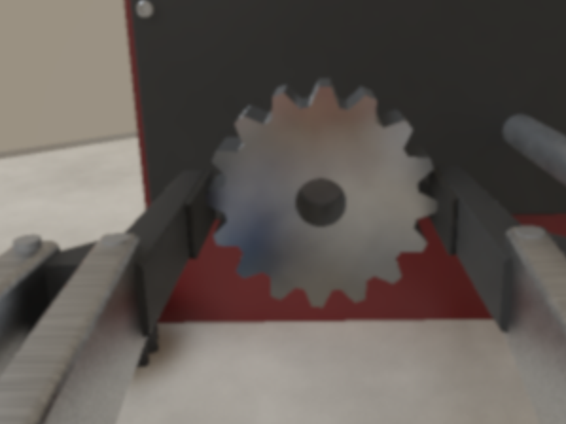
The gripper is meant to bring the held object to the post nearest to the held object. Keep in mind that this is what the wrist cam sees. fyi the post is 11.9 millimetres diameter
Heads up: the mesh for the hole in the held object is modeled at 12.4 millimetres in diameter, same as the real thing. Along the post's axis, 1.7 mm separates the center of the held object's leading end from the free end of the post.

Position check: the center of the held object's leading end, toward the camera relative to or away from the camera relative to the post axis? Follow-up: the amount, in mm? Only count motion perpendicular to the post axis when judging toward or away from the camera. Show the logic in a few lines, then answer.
Leading end at (321, 184), post at (321, 182)
Gap along the axis ≈ 1.7 mm
Pushed straight on, it lands at (321, 182)
Its miss has a component of 0.2 px toward the camera
Scale that way ≈ 3.59 px/mm
Offset = 0.2 / 3.59 = 0.1 mm
=> 0.1 mm toward
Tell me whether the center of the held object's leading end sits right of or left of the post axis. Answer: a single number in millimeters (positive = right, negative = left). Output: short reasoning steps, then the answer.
Leading end at (321, 184), post at (321, 182)
Gap along the axis ≈ 1.7 mm
Pushed straight on, it lands at (321, 182)
Its miss has a component of 0.8 px left
Scale that way ≈ 3.75 px/mm
Offset = 0.8 / 3.75 = 0.2 mm
=> -0.2
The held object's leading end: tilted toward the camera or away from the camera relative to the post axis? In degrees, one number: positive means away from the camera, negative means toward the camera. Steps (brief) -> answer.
If it were straight, the held object would be seen about 17° from end-on
It's seen about 17° from end-on
Its back end leans 17 - 17 = 0°
=> 0
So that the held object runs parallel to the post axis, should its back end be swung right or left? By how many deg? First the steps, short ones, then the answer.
Leading end at (321, 184)
10 mm back along its center line: (321, 195)
If it were straight, that would be at (321, 195)
The difference has a component of 0.2 px left
At about 4.04 px/mm, that's 0.2 / 4.04 = 0.0 mm
Its back end leans asin(0.0 / 10) = 0° that way
=> 0°
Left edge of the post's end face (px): (299, 182)
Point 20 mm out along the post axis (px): (322, 207)
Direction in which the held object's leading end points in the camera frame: [0.02, -0.27, 0.96]
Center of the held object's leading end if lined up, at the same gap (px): (321, 184)
